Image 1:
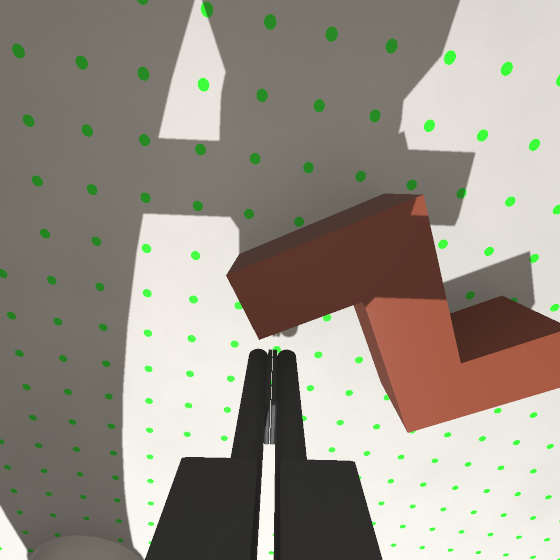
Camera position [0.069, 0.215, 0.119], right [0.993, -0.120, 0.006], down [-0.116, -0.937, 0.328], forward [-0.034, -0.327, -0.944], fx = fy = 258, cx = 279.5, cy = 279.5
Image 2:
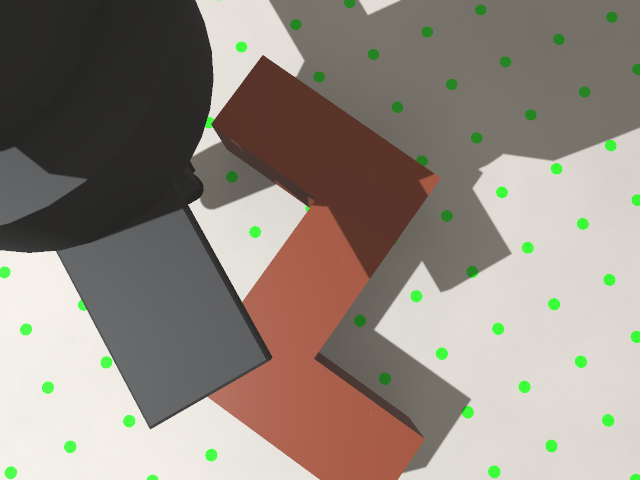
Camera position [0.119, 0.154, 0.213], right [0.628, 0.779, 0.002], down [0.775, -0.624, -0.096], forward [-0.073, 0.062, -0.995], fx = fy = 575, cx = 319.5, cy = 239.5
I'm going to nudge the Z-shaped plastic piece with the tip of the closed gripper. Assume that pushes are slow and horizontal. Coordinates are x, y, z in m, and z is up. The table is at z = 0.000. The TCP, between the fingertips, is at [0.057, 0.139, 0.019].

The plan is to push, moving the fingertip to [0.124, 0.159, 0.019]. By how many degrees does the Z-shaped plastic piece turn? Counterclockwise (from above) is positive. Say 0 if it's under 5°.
0

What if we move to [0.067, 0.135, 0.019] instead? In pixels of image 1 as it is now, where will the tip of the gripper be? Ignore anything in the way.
[294, 371]

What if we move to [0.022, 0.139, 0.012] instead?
[202, 364]
